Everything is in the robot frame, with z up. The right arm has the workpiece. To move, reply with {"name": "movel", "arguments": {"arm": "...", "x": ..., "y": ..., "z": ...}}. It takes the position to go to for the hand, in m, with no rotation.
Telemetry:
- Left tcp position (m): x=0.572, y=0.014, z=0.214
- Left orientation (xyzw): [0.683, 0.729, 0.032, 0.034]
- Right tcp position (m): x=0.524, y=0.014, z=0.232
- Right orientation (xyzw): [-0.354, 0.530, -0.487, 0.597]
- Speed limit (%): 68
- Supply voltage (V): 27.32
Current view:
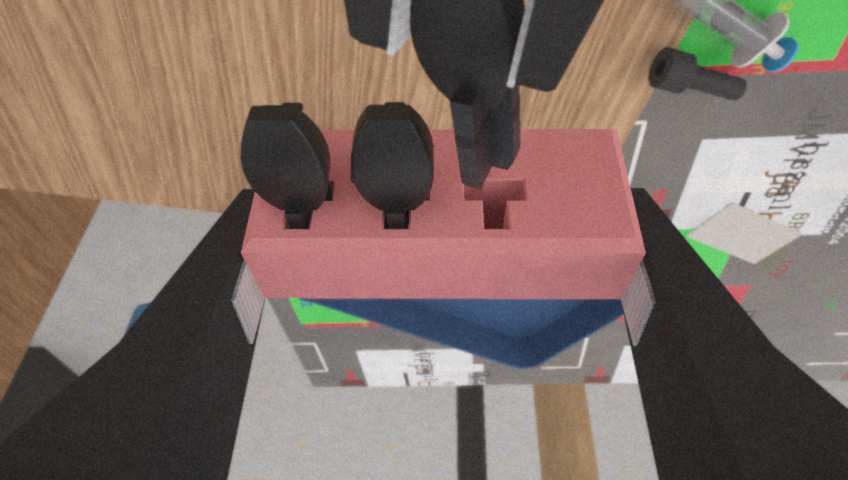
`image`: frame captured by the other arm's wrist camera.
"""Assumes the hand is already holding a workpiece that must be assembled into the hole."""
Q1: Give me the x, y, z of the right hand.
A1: x=0.524, y=0.014, z=0.232

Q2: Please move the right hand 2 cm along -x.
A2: {"name": "movel", "arguments": {"arm": "right", "x": 0.504, "y": 0.014, "z": 0.232}}
